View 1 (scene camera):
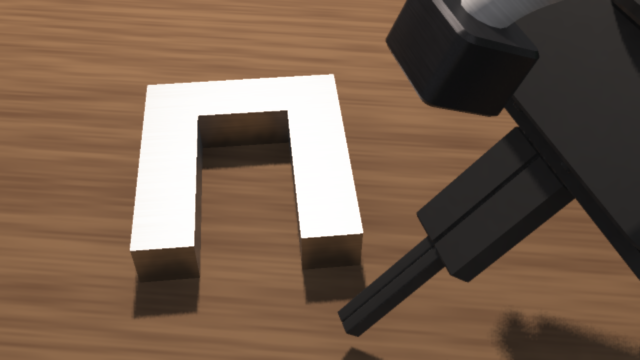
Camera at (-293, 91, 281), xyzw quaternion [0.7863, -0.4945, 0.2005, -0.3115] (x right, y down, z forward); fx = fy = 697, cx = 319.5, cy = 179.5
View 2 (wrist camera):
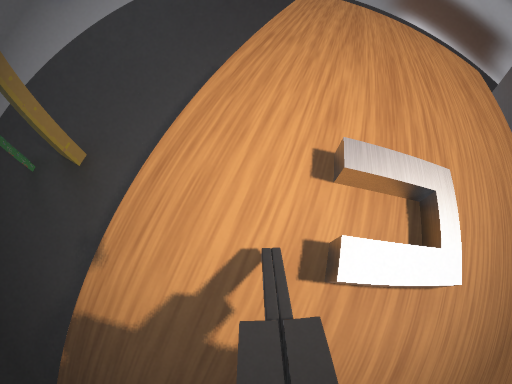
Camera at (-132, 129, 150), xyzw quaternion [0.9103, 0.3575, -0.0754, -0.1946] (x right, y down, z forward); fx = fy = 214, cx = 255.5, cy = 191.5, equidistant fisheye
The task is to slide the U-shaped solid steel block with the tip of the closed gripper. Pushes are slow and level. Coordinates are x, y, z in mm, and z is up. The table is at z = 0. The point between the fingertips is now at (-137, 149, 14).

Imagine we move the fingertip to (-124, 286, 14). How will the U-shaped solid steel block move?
It slides, and turns clockwise by about 30° (seen from above).
